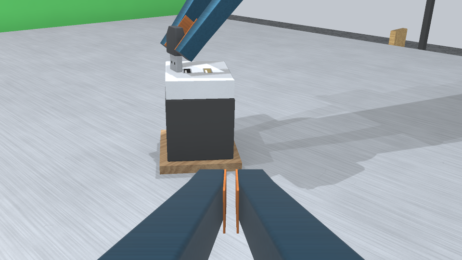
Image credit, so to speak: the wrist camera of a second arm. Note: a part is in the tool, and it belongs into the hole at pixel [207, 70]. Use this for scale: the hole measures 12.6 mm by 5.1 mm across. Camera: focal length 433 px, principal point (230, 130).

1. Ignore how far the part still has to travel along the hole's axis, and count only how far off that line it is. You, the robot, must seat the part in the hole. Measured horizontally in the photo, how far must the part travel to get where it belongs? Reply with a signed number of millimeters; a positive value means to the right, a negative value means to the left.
+22.9 mm

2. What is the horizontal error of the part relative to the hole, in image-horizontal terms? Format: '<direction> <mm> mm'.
left 22.9 mm

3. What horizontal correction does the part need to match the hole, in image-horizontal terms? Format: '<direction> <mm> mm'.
right 22.9 mm
